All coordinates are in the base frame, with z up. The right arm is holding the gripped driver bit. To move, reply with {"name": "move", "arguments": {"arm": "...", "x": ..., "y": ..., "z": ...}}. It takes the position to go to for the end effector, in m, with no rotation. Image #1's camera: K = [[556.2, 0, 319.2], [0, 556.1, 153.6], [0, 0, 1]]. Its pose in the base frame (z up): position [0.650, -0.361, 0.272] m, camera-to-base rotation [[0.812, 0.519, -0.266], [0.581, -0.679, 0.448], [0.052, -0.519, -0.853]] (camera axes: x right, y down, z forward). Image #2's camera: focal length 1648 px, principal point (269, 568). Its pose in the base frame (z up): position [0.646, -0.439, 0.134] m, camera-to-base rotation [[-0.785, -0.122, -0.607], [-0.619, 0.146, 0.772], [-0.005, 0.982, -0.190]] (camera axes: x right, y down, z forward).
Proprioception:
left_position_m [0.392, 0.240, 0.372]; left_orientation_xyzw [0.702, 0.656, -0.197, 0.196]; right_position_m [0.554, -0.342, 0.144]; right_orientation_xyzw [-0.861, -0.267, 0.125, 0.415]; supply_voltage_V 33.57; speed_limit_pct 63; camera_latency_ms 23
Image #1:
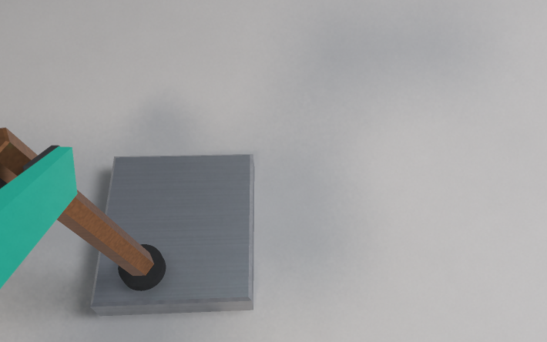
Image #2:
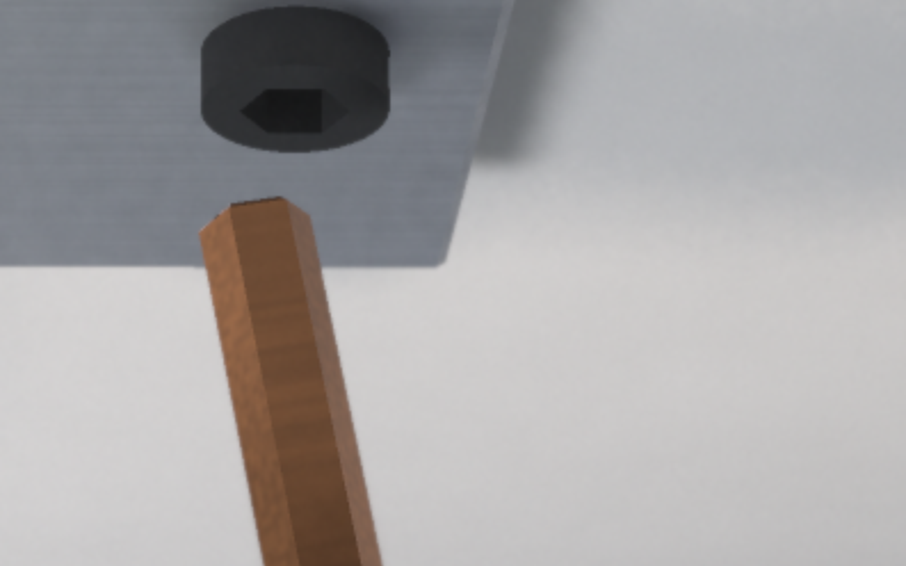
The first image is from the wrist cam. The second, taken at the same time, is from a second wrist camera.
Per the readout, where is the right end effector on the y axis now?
-0.342 m
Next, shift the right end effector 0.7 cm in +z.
{"name": "move", "arguments": {"arm": "right", "x": 0.554, "y": -0.342, "z": 0.151}}
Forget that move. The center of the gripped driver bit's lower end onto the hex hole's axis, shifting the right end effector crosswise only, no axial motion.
{"name": "move", "arguments": {"arm": "right", "x": 0.548, "y": -0.341, "z": 0.144}}
